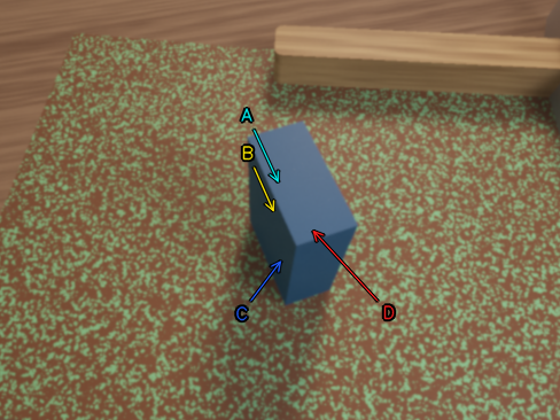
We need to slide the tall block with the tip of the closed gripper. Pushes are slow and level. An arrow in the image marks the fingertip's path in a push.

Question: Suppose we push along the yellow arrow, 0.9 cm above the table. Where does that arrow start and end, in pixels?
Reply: From [254, 167] to [273, 210]

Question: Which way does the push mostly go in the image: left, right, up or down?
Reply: down

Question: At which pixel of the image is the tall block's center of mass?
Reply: [293, 222]

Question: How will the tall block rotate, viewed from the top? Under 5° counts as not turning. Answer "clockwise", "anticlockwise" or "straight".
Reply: straight
